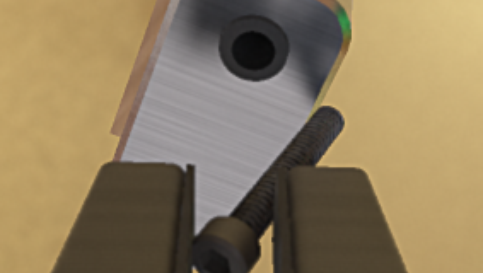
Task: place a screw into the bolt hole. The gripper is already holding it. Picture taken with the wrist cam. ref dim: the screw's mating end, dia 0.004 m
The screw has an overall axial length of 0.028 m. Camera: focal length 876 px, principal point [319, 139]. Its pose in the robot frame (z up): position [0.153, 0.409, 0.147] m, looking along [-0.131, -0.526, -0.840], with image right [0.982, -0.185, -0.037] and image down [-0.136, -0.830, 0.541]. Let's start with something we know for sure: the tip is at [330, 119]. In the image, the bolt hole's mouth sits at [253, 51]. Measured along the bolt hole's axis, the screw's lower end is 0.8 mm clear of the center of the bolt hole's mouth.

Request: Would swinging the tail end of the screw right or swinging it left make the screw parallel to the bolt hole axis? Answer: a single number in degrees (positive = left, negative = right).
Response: -21

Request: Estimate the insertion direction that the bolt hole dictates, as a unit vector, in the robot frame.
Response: [0.00, 0.00, -1.00]

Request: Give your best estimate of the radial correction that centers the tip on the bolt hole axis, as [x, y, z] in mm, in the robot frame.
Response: [-7.1, 10.0, 0.0]

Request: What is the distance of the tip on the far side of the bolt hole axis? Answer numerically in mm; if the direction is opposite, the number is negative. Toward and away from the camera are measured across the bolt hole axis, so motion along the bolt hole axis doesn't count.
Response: 7.3

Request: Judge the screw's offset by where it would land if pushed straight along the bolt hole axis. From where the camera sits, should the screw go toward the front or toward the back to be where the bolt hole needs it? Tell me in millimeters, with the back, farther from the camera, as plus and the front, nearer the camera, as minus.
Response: -7.3 mm

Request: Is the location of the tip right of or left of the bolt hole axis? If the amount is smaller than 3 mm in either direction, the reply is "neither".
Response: Right

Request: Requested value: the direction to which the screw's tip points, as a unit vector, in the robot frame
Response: [0.35, -0.07, -0.94]

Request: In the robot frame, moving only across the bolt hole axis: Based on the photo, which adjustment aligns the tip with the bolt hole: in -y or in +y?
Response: +y

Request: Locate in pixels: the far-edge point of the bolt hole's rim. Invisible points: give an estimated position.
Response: [251, 70]

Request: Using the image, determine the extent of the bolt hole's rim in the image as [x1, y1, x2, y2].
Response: [231, 31, 275, 70]

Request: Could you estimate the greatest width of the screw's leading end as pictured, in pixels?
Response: 32 px

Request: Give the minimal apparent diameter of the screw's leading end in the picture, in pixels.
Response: 26 px

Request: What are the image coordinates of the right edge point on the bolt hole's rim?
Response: [275, 53]

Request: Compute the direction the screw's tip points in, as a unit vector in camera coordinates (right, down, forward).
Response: [0.39, -0.49, 0.78]

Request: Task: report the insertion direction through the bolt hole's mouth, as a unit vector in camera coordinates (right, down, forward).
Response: [0.04, -0.54, 0.84]

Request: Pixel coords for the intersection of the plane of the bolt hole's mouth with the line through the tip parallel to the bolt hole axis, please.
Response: [330, 116]

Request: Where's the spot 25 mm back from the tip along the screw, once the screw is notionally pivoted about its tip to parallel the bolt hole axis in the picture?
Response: [323, 256]
